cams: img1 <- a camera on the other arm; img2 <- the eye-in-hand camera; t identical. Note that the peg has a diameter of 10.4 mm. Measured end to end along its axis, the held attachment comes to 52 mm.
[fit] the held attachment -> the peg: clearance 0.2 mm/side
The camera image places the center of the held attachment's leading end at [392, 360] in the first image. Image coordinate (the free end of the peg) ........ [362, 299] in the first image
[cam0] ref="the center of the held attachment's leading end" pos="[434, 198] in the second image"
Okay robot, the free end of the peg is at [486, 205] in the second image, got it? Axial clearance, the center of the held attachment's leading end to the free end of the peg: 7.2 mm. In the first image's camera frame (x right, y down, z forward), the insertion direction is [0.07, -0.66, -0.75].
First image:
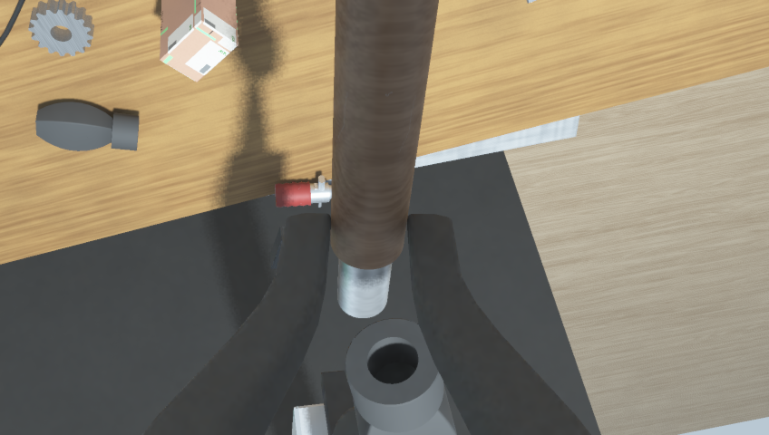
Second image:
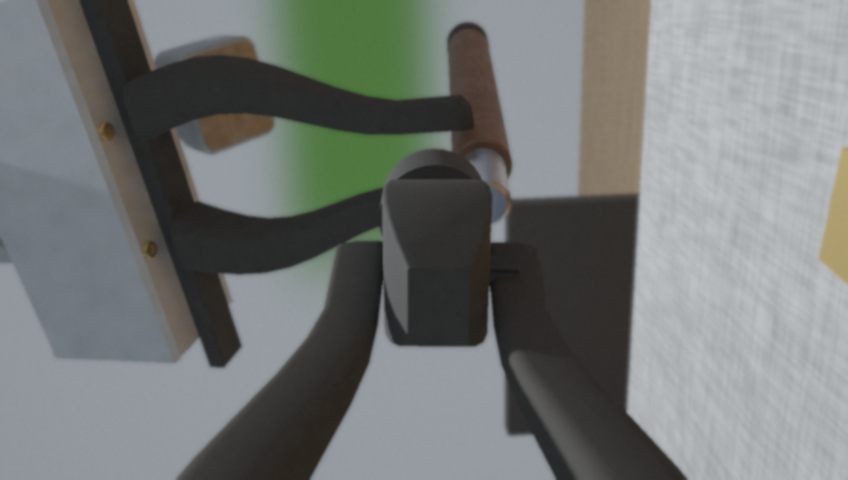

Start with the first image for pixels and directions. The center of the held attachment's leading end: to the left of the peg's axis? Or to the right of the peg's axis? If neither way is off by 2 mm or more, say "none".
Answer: Right

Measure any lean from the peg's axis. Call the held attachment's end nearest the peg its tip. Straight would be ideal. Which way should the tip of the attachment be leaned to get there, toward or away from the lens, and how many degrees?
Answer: Away from the lens, 4°

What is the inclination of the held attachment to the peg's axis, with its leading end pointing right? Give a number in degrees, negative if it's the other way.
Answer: -10

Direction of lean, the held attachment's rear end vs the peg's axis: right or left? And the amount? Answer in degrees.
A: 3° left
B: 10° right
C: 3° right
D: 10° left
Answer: B

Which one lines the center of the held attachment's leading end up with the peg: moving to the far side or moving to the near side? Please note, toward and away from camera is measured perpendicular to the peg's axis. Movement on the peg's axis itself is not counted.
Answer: Far side
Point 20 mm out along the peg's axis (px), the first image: [358, 349]
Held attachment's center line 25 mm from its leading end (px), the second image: [435, 240]
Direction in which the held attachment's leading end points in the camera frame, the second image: [0.00, -0.33, 0.95]
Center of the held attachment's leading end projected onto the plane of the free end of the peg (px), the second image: [434, 183]
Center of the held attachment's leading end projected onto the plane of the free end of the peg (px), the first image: [395, 341]
